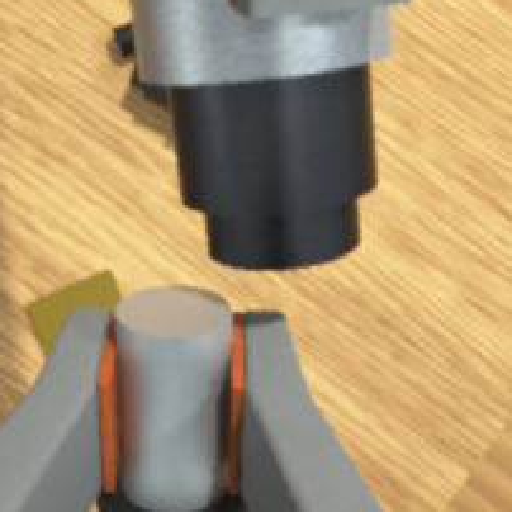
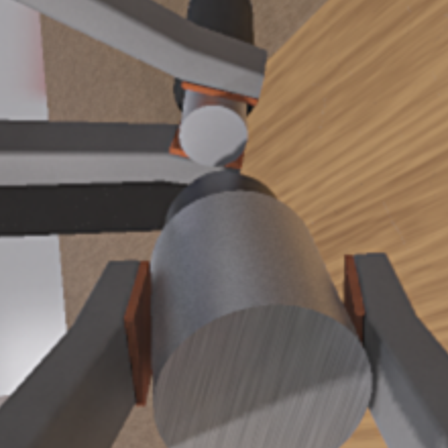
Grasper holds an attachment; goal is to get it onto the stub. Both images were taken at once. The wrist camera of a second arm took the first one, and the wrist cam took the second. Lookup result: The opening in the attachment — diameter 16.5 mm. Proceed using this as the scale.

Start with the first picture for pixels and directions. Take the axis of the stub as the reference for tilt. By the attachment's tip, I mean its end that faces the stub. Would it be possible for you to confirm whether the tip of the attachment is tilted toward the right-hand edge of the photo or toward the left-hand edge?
It is tilted toward the right-hand edge.

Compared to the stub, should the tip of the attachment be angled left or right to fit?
Left.

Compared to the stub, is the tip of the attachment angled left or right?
Right.

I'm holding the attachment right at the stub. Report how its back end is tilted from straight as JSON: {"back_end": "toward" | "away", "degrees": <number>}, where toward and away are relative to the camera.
{"back_end": "away", "degrees": 5}

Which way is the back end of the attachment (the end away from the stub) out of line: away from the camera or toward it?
Away from the camera

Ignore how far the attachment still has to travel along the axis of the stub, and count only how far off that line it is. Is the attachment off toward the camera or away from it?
away

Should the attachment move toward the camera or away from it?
toward

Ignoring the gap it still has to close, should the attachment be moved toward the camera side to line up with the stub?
Yes

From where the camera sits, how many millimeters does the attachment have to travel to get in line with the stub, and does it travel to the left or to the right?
15 mm, to the left
